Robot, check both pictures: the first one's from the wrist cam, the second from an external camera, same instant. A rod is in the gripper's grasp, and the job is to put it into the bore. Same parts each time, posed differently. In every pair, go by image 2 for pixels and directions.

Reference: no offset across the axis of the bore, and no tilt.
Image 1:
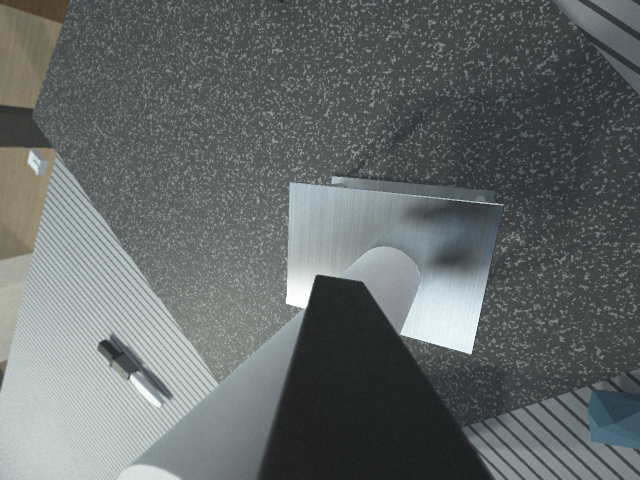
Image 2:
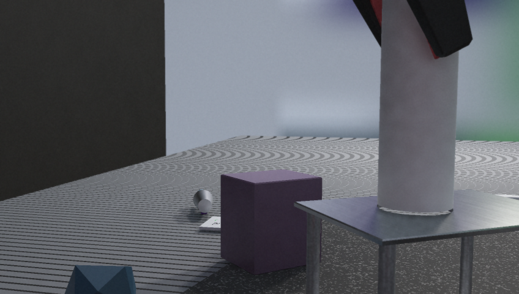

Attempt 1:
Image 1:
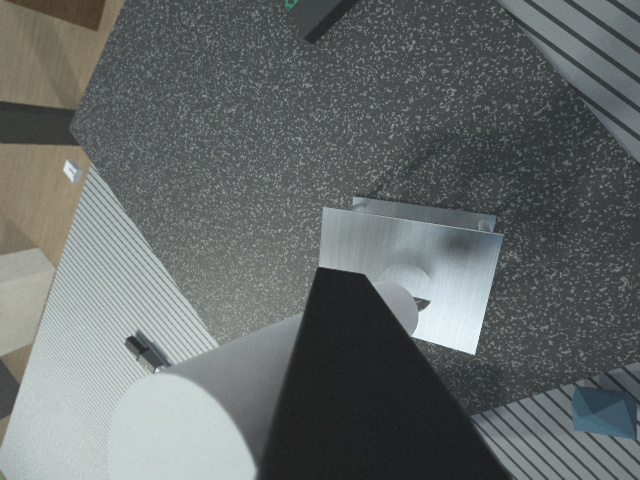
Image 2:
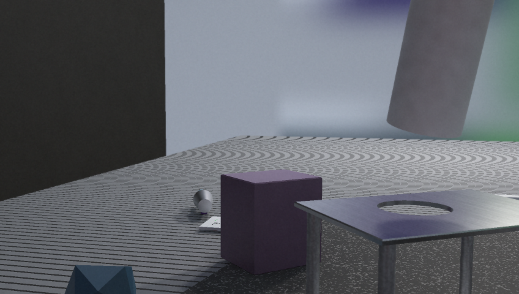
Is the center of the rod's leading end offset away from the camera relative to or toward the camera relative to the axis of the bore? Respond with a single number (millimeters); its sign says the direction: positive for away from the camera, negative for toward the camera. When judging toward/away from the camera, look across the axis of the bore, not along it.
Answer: +1.4
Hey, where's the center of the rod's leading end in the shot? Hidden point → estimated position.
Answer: (423, 126)
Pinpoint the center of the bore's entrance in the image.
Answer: (414, 207)
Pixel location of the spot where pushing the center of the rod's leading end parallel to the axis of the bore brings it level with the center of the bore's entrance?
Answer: (420, 207)
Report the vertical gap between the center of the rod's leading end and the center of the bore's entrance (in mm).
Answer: 28.9 mm

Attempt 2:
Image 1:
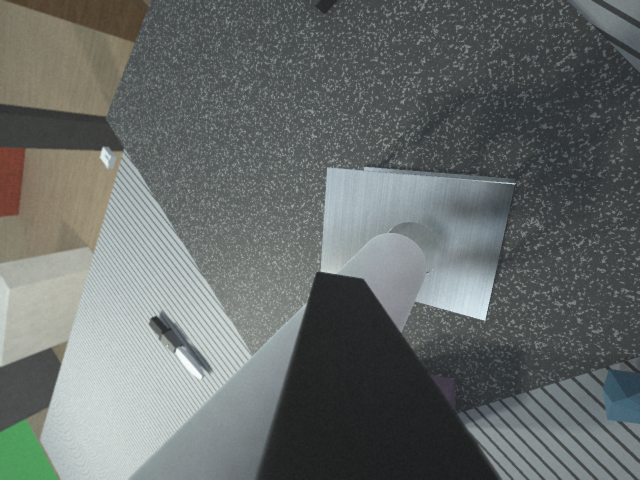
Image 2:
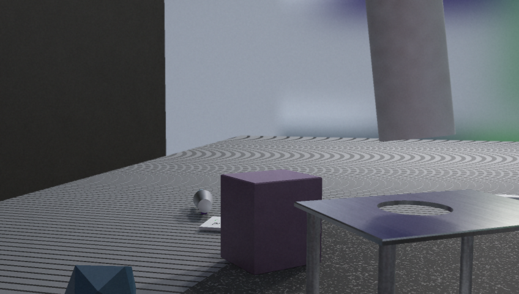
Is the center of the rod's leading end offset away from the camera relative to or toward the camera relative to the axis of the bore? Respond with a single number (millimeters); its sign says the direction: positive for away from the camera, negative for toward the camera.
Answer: -0.1
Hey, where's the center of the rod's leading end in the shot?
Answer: (416, 137)
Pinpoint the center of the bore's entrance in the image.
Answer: (414, 207)
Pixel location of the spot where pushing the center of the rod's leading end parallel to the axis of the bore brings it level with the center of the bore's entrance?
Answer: (414, 207)
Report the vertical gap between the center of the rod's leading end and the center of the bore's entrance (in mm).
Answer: 25.1 mm
